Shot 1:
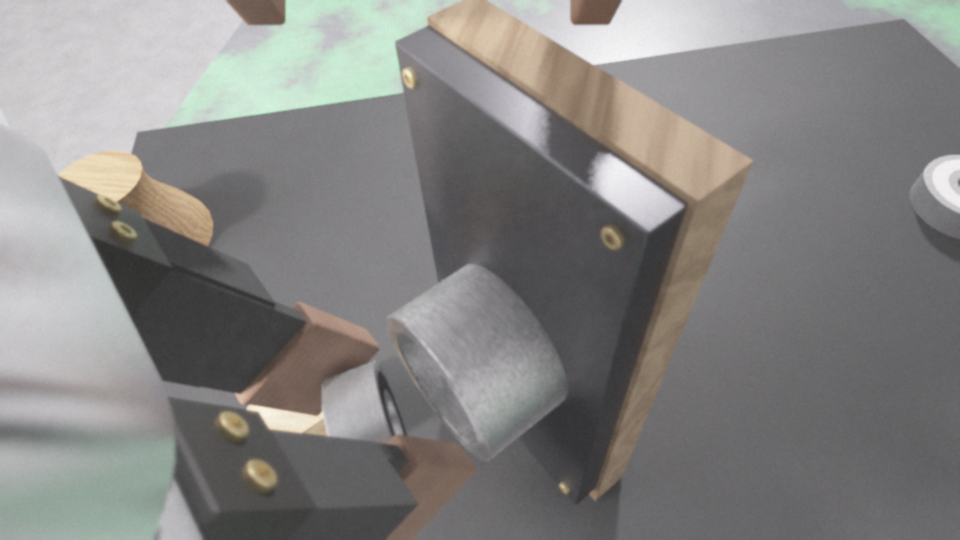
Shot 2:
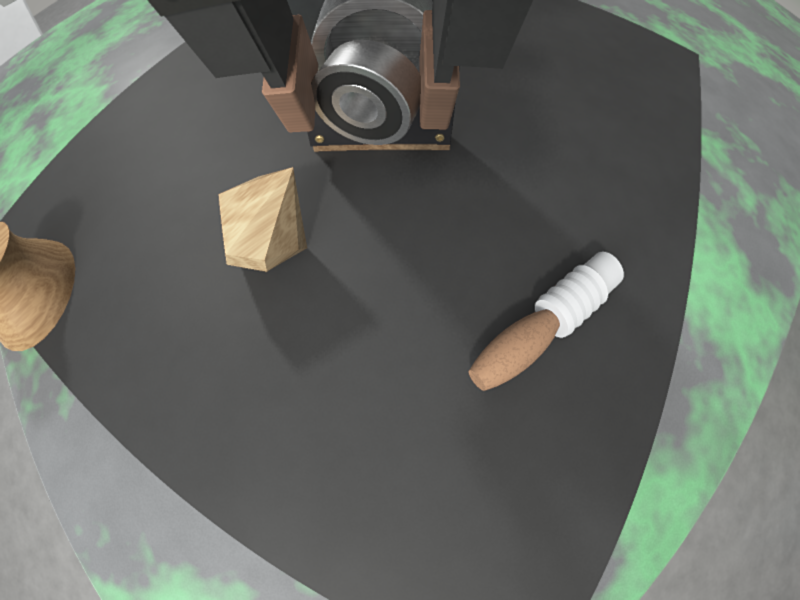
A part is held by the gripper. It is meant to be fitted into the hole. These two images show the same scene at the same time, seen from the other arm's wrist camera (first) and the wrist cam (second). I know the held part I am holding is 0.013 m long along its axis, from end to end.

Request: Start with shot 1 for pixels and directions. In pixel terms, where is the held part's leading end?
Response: (396, 424)
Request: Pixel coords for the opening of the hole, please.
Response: (435, 389)
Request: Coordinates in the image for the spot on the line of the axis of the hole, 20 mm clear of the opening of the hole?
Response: (367, 437)
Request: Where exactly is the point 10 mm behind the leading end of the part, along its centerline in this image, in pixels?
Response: (358, 438)
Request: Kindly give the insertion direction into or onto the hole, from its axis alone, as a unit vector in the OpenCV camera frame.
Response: [0.78, -0.52, 0.34]
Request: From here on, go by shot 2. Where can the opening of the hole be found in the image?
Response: (375, 53)
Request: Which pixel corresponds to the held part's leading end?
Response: (374, 81)
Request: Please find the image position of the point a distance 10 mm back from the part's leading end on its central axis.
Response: (362, 101)
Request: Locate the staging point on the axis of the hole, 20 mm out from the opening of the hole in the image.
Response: (373, 87)
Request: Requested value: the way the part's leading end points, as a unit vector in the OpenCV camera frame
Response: [0.34, -0.88, 0.34]
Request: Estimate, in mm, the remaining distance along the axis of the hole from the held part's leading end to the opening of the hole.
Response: 12.3 mm
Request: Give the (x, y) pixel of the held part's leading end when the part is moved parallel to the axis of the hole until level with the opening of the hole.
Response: (376, 62)
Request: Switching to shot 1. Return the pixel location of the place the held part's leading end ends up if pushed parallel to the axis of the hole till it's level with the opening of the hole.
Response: (436, 395)
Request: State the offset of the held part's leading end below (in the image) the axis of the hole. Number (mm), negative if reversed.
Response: +1.5
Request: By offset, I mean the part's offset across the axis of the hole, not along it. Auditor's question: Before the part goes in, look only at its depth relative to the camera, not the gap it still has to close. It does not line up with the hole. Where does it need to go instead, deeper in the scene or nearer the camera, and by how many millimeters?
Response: Nearer the camera, 3.0 mm
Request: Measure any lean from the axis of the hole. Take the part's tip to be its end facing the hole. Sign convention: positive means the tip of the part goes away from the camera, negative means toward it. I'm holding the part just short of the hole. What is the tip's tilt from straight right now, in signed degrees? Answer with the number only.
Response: -13
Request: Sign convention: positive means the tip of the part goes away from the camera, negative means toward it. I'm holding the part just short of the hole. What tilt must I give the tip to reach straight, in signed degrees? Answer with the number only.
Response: 13
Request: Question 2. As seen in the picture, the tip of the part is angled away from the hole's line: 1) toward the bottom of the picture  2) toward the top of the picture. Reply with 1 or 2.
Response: 1
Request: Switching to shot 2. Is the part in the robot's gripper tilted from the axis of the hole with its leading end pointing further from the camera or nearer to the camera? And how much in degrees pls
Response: nearer, 7 degrees
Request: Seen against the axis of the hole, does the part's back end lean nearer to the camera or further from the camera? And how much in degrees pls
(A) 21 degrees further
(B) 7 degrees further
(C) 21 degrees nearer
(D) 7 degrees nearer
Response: B
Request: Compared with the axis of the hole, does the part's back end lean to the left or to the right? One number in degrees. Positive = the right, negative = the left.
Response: -19
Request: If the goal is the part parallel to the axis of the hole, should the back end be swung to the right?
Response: yes
